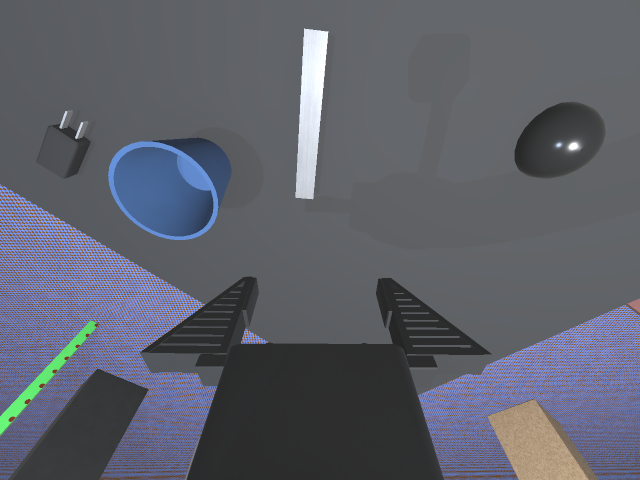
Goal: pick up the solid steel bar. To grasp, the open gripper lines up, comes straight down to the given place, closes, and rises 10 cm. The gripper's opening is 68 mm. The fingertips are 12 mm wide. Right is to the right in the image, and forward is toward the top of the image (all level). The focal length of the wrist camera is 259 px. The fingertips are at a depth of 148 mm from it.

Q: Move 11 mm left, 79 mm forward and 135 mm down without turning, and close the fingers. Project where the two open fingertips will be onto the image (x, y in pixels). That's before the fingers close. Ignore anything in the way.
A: [265, 106] and [344, 108]

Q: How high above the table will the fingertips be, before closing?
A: 10 mm

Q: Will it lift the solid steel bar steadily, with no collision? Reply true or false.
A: true

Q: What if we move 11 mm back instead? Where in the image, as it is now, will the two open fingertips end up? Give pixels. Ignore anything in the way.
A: [260, 298] and [374, 299]

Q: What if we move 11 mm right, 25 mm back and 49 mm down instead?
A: [288, 266] and [375, 267]

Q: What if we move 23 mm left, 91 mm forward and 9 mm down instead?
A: [179, 105] and [343, 107]

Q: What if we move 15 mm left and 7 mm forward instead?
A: [228, 274] and [351, 275]

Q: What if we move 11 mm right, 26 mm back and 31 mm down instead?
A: [285, 282] and [379, 283]

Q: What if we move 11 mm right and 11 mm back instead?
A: [278, 298] and [393, 299]

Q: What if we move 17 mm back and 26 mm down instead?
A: [268, 278] and [366, 279]

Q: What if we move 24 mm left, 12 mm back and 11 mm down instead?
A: [226, 288] and [334, 289]
